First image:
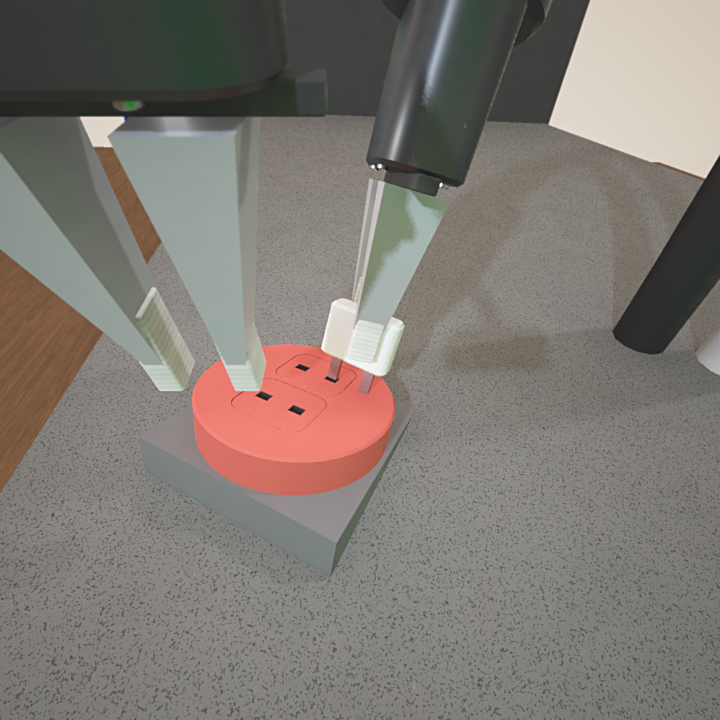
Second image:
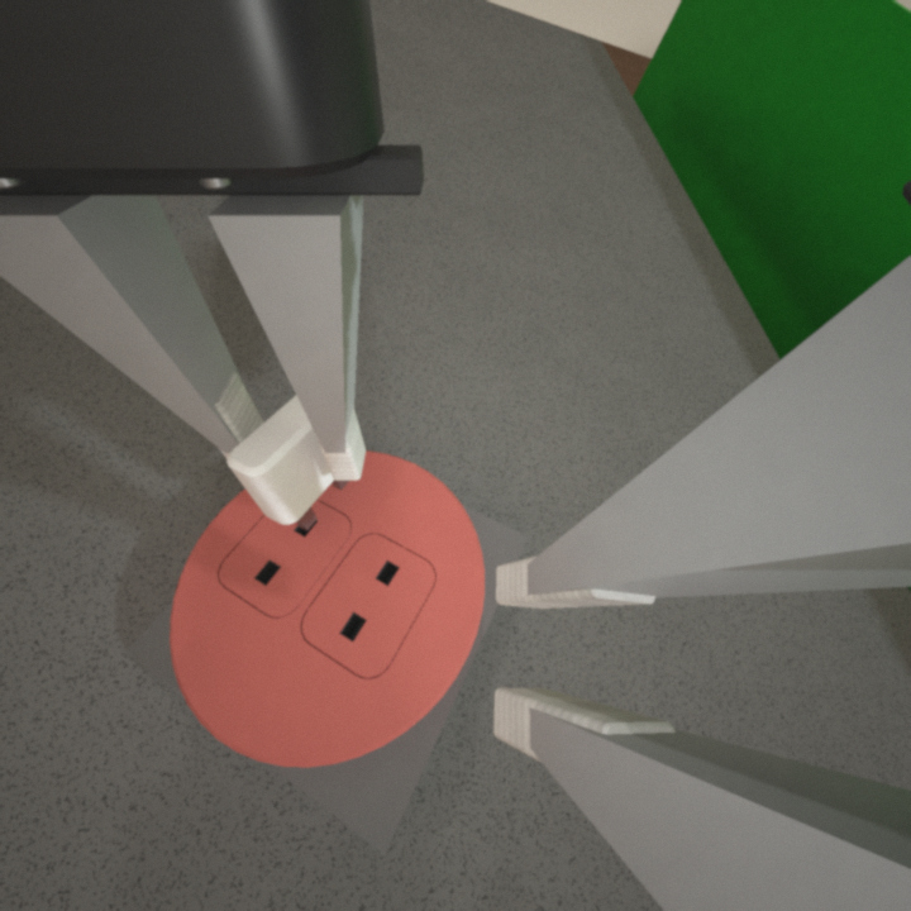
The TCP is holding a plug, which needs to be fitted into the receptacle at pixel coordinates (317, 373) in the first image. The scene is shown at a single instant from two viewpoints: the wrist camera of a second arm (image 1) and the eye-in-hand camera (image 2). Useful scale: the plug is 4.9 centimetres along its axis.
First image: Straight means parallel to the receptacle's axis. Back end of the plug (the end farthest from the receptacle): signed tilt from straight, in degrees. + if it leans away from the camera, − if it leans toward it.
3°
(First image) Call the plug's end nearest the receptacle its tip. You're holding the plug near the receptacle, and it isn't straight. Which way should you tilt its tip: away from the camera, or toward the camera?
away
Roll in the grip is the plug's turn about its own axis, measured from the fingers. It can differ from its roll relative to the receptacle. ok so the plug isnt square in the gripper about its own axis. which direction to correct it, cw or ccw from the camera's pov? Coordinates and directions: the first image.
ccw
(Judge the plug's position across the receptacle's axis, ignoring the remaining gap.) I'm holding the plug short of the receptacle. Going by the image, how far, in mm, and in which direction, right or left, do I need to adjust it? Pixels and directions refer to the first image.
20.3 mm, left
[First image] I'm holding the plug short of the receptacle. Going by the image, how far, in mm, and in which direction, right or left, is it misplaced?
20.3 mm, right
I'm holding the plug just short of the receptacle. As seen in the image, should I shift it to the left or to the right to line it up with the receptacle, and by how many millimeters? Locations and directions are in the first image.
To the left, 20.3 mm
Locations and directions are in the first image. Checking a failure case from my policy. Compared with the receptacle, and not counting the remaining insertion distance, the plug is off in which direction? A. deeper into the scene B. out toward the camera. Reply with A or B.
B
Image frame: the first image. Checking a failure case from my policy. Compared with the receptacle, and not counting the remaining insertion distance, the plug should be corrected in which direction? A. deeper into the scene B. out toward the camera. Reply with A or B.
A
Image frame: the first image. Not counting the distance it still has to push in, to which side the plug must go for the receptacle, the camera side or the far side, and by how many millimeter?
To the far side, 10.8 mm.
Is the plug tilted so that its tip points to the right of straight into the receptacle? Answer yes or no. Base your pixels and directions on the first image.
no
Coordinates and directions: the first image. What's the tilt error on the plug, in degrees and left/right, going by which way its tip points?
6° left
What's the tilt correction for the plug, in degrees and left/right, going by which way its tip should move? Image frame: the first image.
6° right
